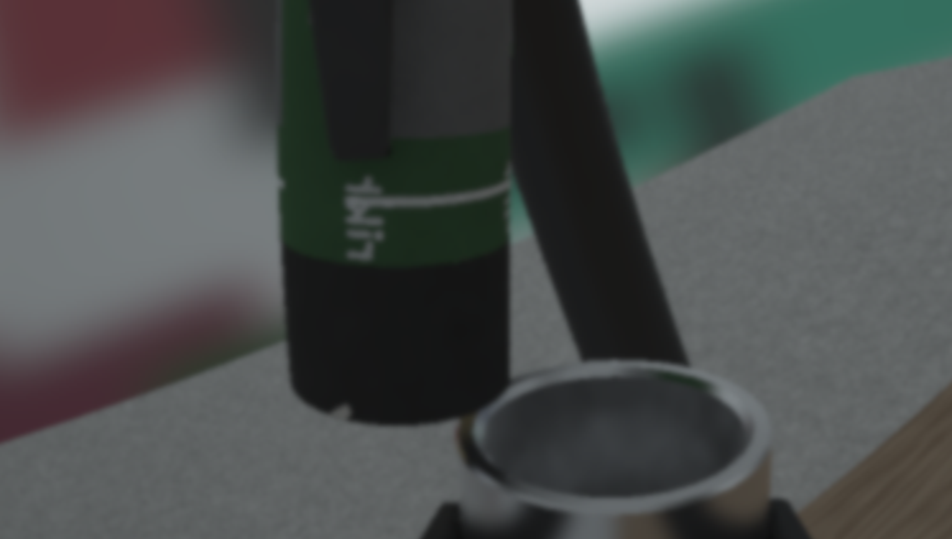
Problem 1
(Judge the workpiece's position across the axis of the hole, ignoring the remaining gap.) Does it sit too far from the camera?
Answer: Yes.

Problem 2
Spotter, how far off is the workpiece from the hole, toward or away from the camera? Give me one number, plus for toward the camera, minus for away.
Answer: -10.4 mm

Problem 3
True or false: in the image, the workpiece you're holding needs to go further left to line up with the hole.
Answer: False

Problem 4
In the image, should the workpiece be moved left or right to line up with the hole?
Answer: Right

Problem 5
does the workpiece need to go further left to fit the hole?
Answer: no

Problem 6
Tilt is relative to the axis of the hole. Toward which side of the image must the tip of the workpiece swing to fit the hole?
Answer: Right
